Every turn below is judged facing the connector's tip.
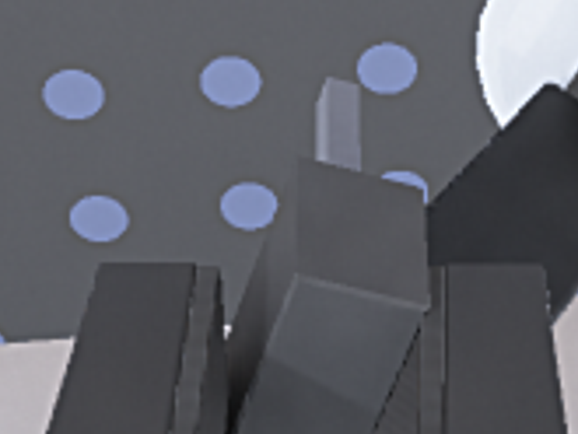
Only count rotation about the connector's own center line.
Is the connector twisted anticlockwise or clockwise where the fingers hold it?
Anticlockwise
